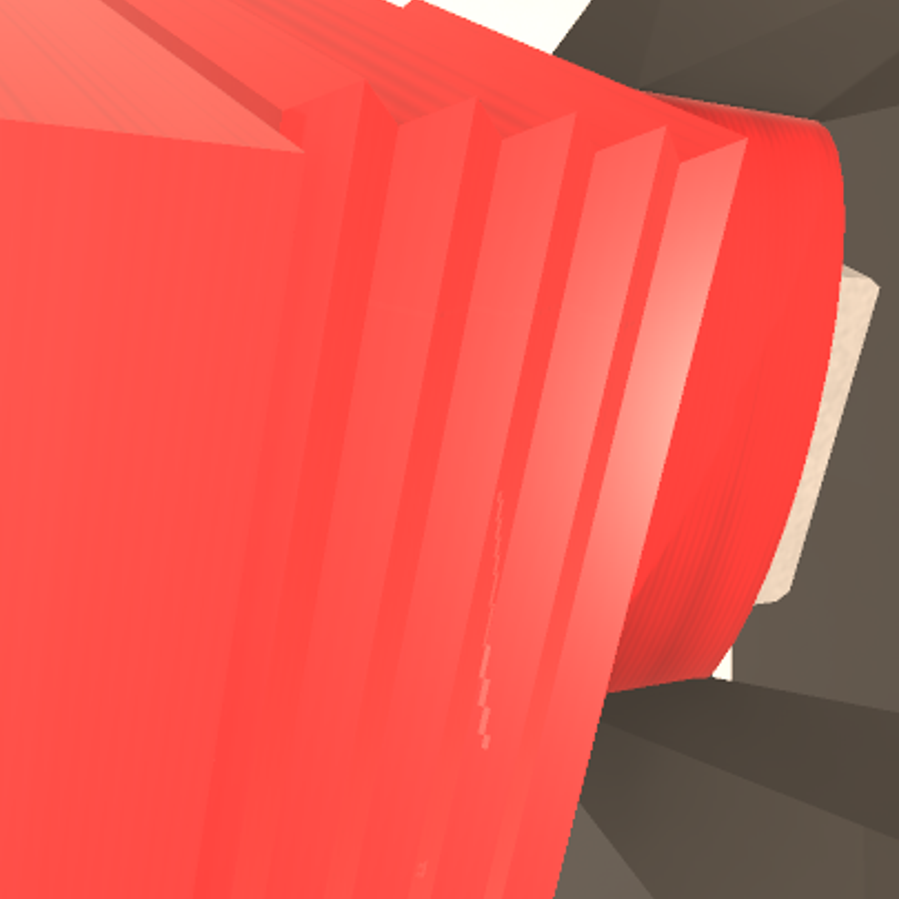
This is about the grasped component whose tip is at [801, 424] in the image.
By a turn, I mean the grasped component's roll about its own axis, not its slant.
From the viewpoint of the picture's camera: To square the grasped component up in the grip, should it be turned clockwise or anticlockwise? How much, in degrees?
24.3 degrees anticlockwise
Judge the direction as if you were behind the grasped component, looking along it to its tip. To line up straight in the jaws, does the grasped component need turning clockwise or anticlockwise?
Anticlockwise
